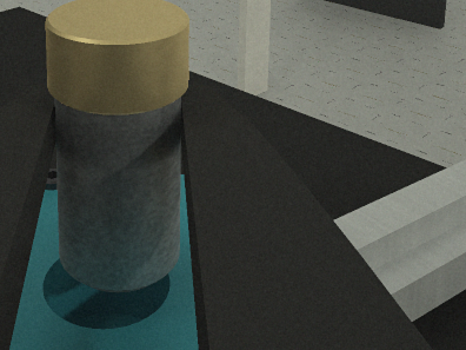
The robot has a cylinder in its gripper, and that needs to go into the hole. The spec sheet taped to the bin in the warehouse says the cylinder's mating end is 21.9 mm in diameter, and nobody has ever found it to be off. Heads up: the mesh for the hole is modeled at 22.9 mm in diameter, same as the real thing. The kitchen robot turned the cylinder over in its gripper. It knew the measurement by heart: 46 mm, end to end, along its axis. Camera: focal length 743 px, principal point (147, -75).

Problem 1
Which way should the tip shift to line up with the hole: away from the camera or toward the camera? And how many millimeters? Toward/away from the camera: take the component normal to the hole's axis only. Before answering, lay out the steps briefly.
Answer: Tip at (119, 258), hole at (106, 282)
Gap along the axis ≈ 3.3 mm
Pushed straight in, it lands at (119, 274)
Its miss has a component of 7.1 px away from the camera
Scale that way ≈ 3.7 px/mm
Offset = 7.1 / 3.7 = 1.9 mm
So: 1.9 mm toward
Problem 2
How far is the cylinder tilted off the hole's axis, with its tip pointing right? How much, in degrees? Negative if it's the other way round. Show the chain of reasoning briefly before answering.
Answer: Tip at (119, 258)
30 mm back along its center line: (118, 105)
If it were straight, that would be at (118, 105)
The difference has a component of 0.0 px left
At about 5.76 px/mm, that's 0.0 / 5.76 = 0.0 mm
Its top leans asin(0.0 / 30) = 0° that way
So: 0
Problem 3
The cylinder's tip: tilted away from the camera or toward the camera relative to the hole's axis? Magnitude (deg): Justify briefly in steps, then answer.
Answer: Tip at (119, 258)
30 mm back along its center line: (118, 105)
If it were straight, that would be at (118, 105)
The difference has a component of 0.0 px toward the camera
At about 2.57 px/mm, that's 0.0 / 2.57 = 0.0 mm
Its top leans asin(0.0 / 30) = 0° that way
So: 0°
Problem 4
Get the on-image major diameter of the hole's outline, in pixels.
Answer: 127
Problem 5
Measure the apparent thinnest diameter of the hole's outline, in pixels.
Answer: 86
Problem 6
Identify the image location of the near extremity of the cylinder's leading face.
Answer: (120, 292)
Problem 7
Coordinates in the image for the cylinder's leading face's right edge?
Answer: (168, 257)
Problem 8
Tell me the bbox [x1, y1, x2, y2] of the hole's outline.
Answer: [42, 242, 169, 328]
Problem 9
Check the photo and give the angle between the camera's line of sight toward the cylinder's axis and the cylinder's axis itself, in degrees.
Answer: 54
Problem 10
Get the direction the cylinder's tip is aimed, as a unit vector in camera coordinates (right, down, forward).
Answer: [0.00, 0.98, 0.21]
